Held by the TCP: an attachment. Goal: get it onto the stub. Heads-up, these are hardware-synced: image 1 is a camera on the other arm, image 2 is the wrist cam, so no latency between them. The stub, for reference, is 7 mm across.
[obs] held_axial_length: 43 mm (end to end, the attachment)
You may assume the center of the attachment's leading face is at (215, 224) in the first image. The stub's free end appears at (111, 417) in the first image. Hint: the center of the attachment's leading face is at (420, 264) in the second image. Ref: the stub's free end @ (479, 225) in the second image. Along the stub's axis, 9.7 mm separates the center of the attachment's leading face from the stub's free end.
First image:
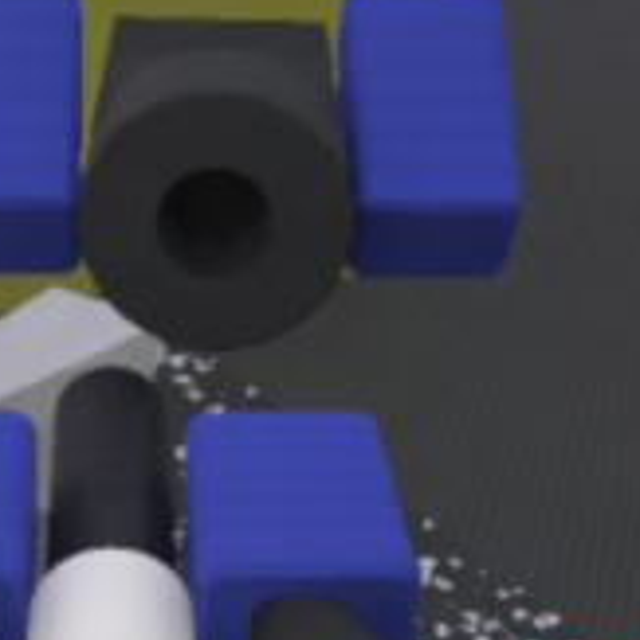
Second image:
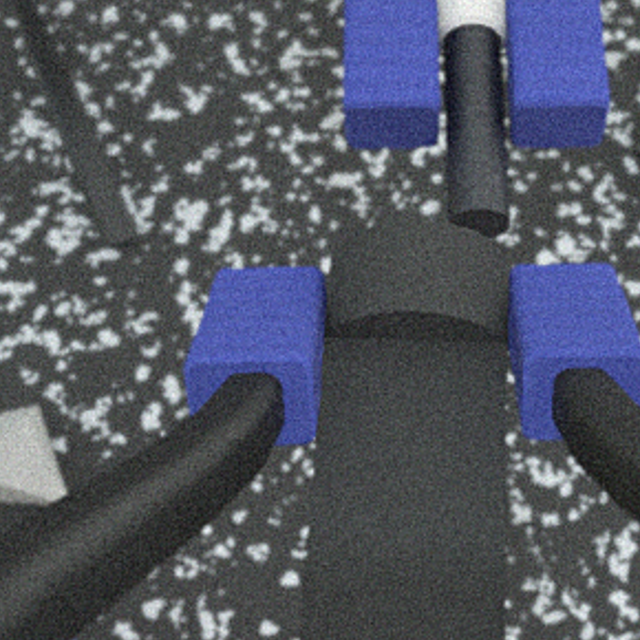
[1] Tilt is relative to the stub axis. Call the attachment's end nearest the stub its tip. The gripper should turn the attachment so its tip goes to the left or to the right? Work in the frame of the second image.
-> So the tip goes to the left.

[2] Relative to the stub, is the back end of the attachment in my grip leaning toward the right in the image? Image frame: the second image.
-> No

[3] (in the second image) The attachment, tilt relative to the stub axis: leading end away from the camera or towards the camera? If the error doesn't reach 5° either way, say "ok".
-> ok

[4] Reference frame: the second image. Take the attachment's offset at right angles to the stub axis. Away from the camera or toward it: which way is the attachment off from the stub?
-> toward
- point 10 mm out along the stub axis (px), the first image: (111, 356)
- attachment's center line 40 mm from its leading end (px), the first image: (219, 60)
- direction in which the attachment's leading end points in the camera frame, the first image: [-0.01, 0.47, -0.88]
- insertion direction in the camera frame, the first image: [0.05, 0.46, -0.89]
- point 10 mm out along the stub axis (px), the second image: (482, 306)
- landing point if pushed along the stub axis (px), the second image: (418, 180)
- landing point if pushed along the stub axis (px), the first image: (222, 277)
